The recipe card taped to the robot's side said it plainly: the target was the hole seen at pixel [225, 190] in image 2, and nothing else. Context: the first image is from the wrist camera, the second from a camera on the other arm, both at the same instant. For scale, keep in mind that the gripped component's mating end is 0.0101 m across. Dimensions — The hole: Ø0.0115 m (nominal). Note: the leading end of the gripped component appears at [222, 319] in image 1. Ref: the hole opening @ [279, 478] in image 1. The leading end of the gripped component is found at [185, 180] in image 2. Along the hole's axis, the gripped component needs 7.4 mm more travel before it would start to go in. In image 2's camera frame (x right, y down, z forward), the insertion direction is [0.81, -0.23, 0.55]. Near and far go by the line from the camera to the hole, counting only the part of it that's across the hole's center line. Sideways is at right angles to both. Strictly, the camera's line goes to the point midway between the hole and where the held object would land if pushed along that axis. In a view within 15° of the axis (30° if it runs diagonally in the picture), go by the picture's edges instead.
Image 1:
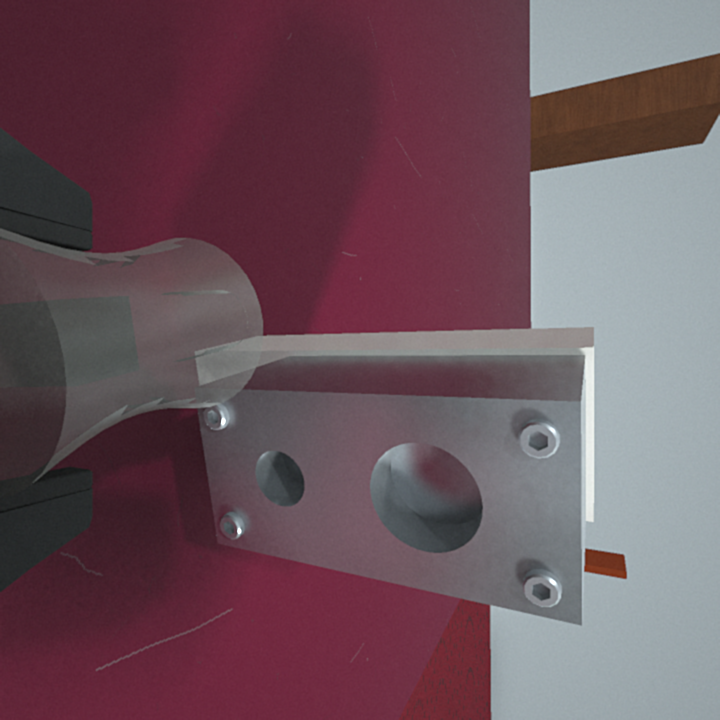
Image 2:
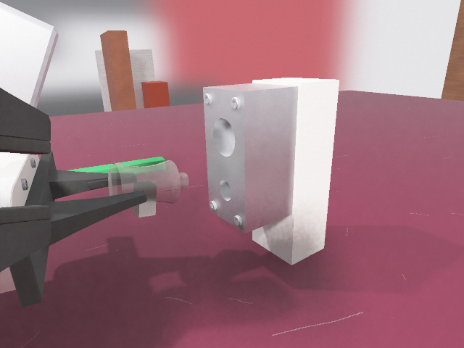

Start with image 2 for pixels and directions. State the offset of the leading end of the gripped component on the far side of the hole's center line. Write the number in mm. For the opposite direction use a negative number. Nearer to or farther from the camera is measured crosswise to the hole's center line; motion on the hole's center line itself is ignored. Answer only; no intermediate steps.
+29.7
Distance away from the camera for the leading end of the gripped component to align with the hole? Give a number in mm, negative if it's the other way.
-29.7
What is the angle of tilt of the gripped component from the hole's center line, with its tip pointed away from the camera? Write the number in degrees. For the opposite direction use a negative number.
+2
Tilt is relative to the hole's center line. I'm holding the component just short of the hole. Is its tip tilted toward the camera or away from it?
Away from the camera.
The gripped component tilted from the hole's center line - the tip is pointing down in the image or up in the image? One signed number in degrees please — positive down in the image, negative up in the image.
+9
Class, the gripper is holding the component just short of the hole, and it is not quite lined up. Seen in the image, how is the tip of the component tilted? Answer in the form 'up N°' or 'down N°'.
down 9°
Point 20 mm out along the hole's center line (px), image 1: [204, 532]
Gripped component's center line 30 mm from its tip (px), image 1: [67, 343]
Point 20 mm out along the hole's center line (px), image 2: [193, 200]
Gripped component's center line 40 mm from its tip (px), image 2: [117, 186]
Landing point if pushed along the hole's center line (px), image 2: [195, 177]
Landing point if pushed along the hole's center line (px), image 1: [250, 314]
